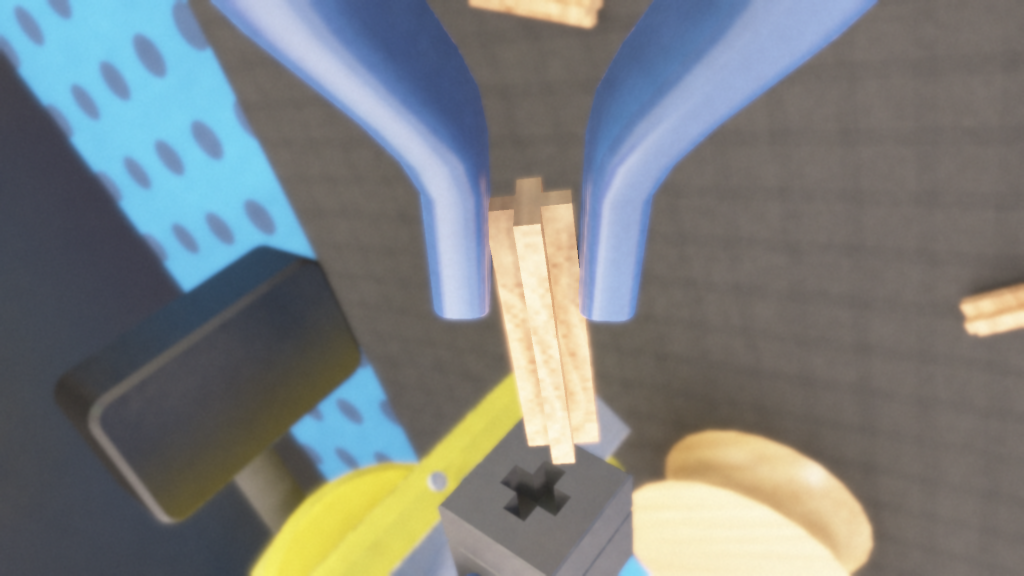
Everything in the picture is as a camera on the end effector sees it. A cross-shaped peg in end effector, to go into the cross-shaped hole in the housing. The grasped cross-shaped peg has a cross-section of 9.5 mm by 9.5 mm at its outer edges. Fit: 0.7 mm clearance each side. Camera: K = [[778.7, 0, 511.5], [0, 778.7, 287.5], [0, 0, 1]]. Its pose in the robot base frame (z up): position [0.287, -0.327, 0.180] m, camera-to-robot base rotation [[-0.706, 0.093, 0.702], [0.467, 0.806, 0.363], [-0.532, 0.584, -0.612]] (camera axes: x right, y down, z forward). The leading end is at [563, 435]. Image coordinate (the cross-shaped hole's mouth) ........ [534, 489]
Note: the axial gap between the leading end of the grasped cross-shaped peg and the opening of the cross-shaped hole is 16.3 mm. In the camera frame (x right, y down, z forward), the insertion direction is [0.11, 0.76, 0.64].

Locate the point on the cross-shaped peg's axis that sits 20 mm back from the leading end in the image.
[546, 326]
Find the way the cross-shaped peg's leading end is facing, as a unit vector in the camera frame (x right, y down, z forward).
[0.14, 0.78, 0.61]
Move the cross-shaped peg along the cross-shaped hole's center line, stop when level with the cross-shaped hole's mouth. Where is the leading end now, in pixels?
[570, 504]
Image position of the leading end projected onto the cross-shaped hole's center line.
[524, 421]
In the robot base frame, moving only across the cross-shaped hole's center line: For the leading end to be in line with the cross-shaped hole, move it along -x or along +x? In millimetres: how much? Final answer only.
+x, 5.5 mm
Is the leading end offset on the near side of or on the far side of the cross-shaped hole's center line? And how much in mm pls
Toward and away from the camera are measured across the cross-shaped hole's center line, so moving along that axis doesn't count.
Near side, 3.4 mm
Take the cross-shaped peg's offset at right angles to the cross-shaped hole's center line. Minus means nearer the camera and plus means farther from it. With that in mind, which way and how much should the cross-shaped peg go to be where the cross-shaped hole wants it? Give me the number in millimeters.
+3.4 mm
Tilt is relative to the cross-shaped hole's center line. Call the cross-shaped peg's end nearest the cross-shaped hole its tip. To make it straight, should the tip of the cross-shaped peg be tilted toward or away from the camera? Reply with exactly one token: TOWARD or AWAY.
AWAY
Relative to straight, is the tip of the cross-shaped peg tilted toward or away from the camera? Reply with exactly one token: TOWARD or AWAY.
TOWARD
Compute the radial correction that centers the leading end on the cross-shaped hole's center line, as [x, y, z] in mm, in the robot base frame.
[5.5, -2.7, 0.3]
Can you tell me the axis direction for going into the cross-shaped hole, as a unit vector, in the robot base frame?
[0.44, 0.90, -0.01]
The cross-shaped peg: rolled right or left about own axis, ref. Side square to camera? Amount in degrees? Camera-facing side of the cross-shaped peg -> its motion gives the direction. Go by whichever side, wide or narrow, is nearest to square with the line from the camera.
Left, 6°
